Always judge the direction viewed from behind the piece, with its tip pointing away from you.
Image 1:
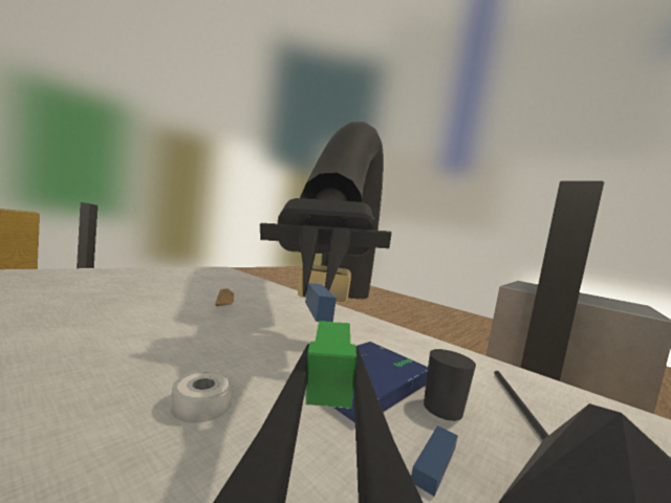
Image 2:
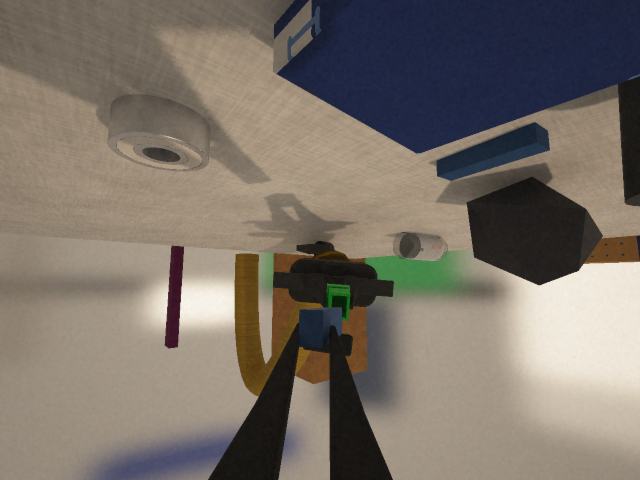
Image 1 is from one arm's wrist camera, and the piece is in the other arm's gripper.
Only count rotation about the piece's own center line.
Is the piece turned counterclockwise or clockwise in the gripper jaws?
Counterclockwise
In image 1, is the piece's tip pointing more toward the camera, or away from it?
Toward
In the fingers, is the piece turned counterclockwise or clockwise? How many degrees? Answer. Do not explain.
4° counterclockwise
